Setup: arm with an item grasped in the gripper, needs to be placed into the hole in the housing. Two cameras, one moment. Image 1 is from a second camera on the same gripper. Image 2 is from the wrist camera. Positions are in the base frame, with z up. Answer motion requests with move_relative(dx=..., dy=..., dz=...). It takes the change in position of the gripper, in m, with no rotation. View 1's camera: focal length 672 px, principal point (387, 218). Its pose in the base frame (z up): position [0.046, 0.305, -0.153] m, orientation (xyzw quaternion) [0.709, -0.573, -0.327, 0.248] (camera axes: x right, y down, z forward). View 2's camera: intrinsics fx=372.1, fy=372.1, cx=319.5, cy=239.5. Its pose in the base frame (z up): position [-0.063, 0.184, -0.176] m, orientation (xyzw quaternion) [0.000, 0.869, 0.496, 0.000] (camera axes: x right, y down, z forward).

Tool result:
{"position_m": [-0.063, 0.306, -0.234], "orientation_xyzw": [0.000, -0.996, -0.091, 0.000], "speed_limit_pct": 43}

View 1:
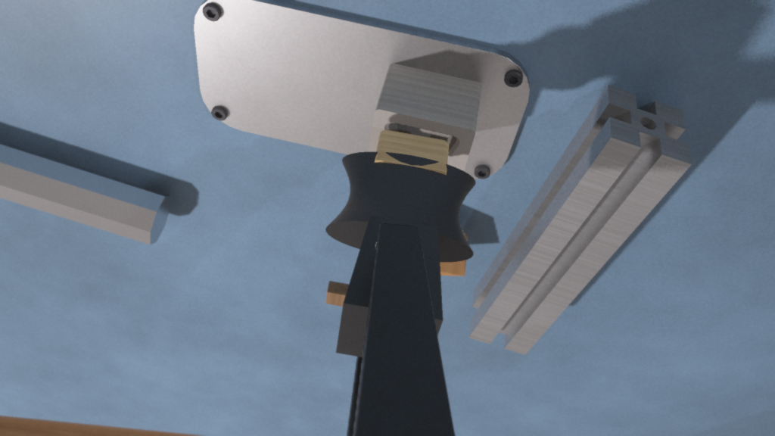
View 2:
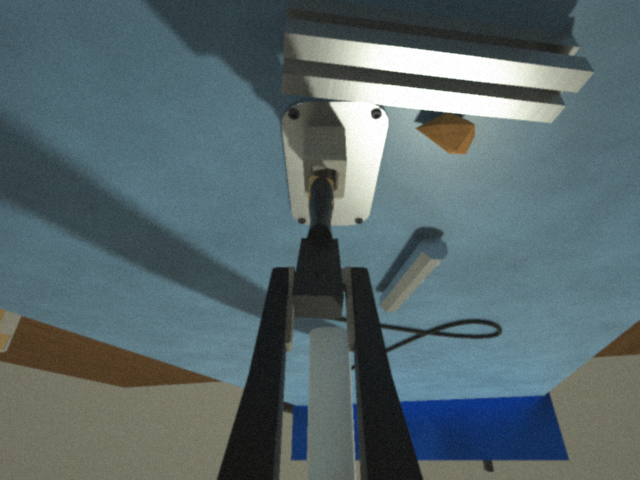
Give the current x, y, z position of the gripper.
[-0.063, 0.306, -0.234]
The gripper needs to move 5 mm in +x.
move_relative(dx=0.005, dy=0.000, dz=0.000)
